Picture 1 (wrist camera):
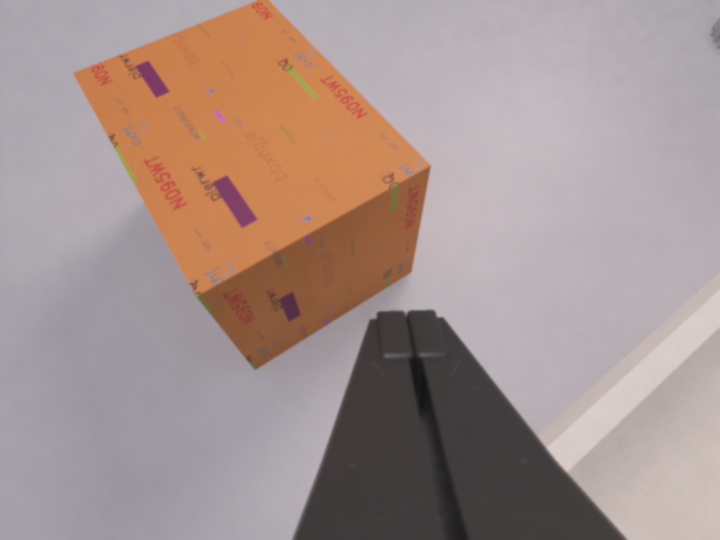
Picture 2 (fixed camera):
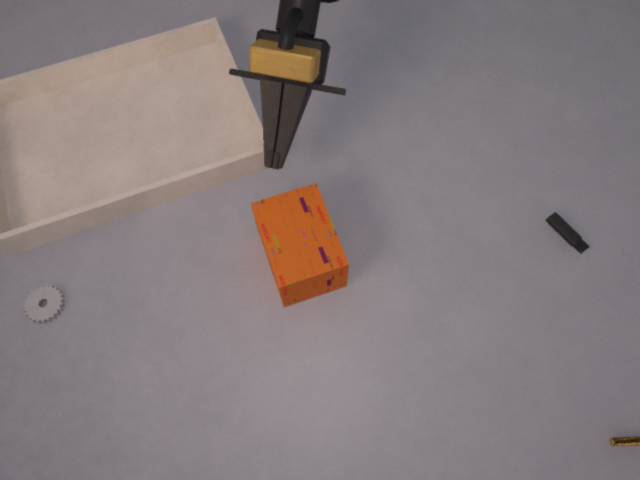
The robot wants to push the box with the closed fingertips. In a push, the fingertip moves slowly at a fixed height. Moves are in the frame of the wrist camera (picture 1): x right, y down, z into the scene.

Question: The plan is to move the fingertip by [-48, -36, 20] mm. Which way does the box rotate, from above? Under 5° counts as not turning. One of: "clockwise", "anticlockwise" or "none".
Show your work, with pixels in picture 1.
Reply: The push goes from [405, 341] to [229, 203].
In picture 1, it goes mostly left.
The center of mass is at [260, 183]. Projected to the push's height, it's at [242, 128].
The push's line passes below the center of mass.
Pushing left, below the center of mass, turns it clockwise.
Answer: clockwise

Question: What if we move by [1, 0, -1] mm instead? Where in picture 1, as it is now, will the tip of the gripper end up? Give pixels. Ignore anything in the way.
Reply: [407, 341]

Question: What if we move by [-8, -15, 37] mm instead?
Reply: [369, 274]

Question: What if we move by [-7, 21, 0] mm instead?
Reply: [374, 428]

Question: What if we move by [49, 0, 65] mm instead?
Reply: [516, 314]
